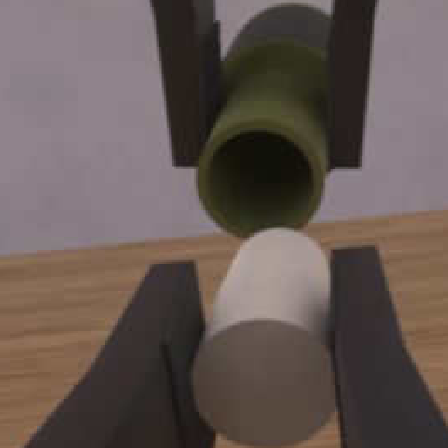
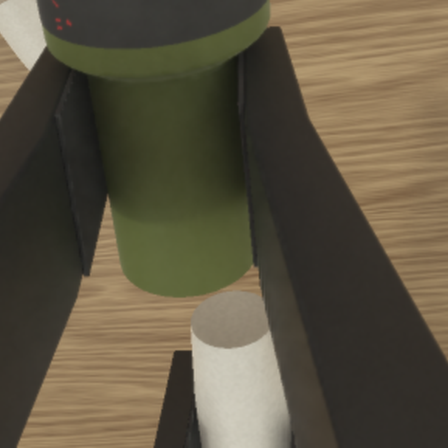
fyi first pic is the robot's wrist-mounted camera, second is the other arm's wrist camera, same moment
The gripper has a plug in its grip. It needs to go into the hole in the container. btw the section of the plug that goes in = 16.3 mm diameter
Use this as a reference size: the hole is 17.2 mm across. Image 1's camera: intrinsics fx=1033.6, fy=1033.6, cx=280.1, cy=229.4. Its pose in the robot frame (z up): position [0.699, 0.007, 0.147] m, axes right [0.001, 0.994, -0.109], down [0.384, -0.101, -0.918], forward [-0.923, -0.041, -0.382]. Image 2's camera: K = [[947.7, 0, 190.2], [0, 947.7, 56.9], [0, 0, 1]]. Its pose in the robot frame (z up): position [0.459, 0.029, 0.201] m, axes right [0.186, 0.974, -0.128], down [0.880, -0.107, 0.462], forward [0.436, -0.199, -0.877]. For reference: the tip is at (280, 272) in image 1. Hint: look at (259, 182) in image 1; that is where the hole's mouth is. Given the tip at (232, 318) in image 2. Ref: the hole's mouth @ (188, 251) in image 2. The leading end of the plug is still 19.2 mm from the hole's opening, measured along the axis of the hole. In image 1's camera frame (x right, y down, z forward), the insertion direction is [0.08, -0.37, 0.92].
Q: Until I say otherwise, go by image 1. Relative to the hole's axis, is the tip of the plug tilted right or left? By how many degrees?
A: 1 deg left
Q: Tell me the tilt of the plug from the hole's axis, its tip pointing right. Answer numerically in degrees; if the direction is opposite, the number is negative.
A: -1
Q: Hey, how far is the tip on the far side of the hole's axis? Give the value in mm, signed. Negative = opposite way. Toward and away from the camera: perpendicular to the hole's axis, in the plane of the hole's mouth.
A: 6
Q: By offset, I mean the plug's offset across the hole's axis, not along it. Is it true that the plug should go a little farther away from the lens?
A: No
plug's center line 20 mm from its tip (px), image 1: (271, 337)
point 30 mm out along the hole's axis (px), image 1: (237, 257)
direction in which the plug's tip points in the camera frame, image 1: [0.05, -0.37, 0.93]
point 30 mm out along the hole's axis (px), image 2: (209, 401)
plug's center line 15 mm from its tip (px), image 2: (242, 387)
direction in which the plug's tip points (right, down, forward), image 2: [-0.13, -0.89, -0.43]
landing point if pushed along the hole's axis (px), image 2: (220, 221)
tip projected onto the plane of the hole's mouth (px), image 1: (289, 223)
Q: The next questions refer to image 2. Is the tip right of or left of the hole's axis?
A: right
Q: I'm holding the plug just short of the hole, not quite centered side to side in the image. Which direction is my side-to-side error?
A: Rightward.
